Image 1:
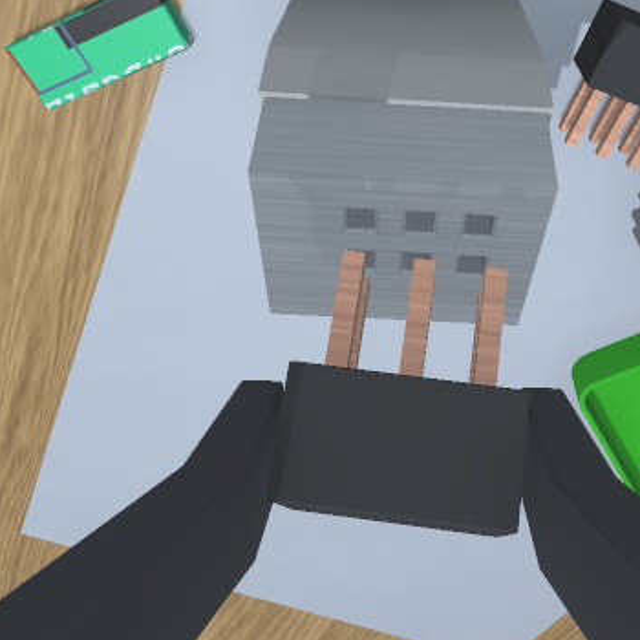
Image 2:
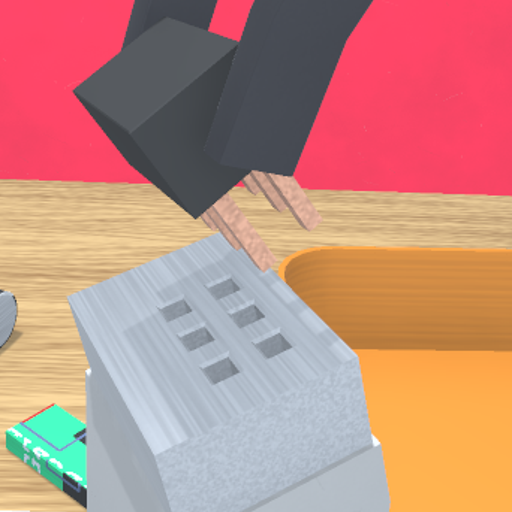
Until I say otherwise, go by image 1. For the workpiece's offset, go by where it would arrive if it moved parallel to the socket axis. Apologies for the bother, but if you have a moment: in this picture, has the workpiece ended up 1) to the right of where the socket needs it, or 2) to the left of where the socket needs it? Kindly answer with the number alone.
1

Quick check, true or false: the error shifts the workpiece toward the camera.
True

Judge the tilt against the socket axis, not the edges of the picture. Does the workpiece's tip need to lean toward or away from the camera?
It needs to lean away from the camera.

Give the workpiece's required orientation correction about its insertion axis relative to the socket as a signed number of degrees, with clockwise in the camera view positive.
2.0°

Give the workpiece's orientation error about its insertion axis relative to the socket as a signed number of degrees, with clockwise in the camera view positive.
-2.0°

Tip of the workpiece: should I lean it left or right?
Left.

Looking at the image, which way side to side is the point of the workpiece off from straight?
Right

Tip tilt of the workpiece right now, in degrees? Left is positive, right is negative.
-6.7°
